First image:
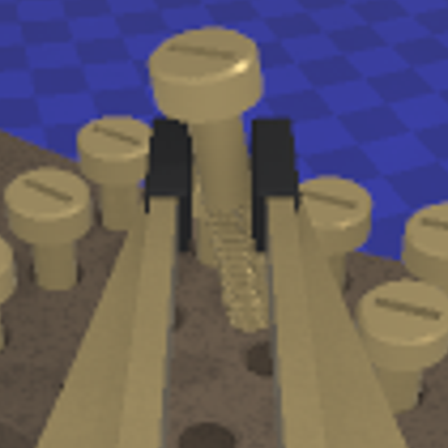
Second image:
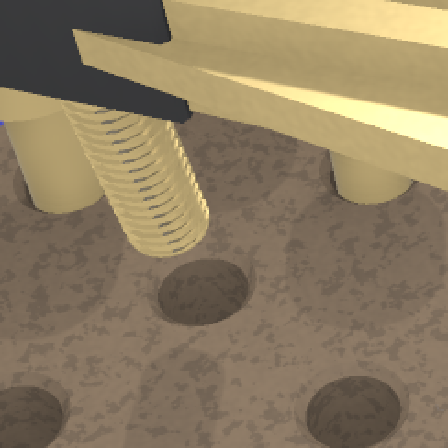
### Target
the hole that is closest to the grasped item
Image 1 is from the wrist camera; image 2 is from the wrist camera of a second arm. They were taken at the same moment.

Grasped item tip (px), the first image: (252, 316)
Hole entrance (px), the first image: (270, 355)
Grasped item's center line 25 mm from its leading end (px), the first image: (231, 210)
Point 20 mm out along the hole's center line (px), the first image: (273, 279)
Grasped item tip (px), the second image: (168, 224)
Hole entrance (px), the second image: (201, 285)
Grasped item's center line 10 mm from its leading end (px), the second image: (136, 154)
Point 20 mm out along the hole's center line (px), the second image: (155, 130)
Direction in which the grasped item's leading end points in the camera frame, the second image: [0.06, 0.49, 0.87]
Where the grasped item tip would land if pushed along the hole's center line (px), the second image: (194, 310)
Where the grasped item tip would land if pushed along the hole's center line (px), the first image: (251, 358)
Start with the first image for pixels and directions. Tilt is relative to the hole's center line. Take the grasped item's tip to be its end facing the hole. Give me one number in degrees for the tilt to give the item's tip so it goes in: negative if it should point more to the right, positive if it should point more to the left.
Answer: +8.1°
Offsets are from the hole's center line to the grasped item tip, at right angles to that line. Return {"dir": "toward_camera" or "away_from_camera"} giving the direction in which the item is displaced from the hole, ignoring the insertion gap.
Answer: {"dir": "toward_camera"}
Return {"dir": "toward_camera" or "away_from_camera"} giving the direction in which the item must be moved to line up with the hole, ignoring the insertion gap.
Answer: {"dir": "away_from_camera"}
